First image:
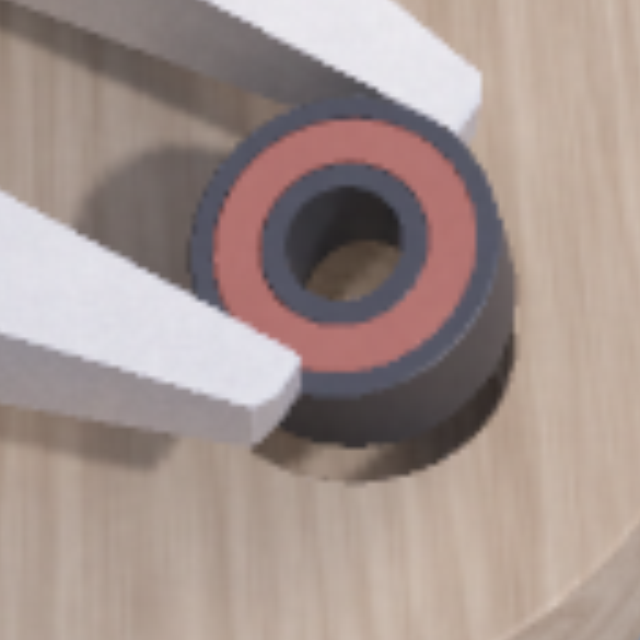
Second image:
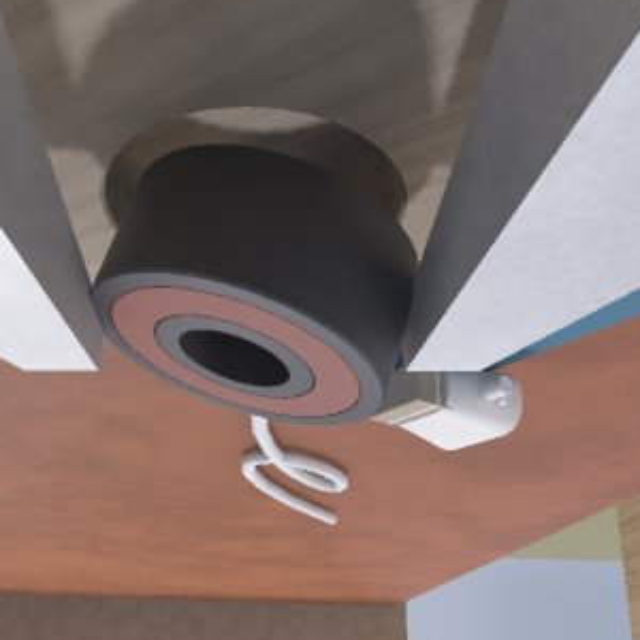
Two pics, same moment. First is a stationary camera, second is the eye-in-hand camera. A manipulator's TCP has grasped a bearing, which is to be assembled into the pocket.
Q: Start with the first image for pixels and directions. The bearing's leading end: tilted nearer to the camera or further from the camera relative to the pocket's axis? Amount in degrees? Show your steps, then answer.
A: Leading end at (363, 297)
10 mm back along its center line: (350, 260)
If it were straight, that would be at (364, 239)
The difference has a component of 18.8 px nearer to the camera
At about 7.77 px/mm, that's 18.8 / 7.77 = 2.4 mm
Its rear end leans asin(2.4 / 10) = 14° that way, so its leading end points further from the camera
So: 14 deg further
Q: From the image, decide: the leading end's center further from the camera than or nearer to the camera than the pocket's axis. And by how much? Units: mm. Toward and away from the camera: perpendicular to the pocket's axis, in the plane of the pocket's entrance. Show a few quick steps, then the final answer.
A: The first image: leading end at (363, 297), pocket at (354, 343)
The second image: leading end at (274, 247), pocket at (253, 211)
Let g be the gap along the axis, d the offset away from the first image's camera, and s the offset to the right in the first image
s ≈ 0.9 mm
In the first image it looks 4.8 mm out along the axis: 0.59 g + 0.81 d = 4.8
In the second image it looks 3.9 mm out along the axis: 0.84 g - 0.27 d + 0.47 s = 3.9
Solving: g = 4.9 mm, d = 2.4 mm
So: 2.4 mm further
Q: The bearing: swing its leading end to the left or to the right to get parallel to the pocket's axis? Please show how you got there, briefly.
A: Leading end at (363, 297)
10 mm back along its center line: (350, 260)
If it were straight, that would be at (364, 239)
The difference has a component of 13.9 px to the left
At about 9.41 px/mm, that's 13.9 / 9.41 = 1.5 mm
Its rear end leans asin(1.5 / 10) = 9° that way, so its leading end points to the right
So: left
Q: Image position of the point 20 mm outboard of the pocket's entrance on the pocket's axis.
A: (355, 227)
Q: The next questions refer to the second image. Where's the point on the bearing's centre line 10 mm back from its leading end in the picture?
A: (247, 323)
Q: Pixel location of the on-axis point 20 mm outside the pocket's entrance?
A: (247, 372)
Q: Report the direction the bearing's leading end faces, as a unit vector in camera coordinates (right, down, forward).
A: [0.31, -0.90, 0.32]
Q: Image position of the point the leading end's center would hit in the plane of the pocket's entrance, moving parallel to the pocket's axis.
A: (275, 210)
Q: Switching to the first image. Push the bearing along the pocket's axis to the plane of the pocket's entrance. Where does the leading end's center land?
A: (363, 324)
